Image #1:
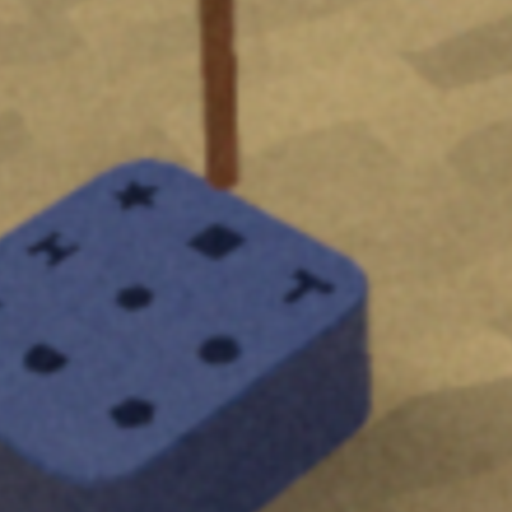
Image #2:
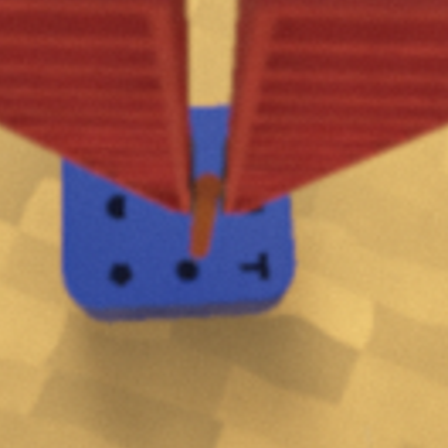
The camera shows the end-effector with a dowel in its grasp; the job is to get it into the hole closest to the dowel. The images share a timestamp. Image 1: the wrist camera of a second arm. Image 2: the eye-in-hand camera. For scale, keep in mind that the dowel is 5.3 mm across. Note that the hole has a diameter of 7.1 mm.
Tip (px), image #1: (222, 180)
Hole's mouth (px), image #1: (220, 349)
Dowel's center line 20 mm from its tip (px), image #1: (218, 72)
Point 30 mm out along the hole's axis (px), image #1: (206, 205)
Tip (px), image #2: (199, 248)
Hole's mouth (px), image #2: (187, 270)
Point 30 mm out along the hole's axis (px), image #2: (186, 250)
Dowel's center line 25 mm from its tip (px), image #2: (201, 230)
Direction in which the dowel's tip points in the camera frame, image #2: [-0.02, 0.24, 0.97]
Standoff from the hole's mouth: 33.1 mm
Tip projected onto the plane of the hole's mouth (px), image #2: (199, 271)
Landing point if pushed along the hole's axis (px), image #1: (236, 339)

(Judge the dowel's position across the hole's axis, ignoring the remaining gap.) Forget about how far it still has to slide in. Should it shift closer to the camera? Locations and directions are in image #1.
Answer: Yes

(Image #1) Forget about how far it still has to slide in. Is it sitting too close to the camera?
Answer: No

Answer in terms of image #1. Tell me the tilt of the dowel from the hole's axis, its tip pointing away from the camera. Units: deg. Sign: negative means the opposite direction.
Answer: 0
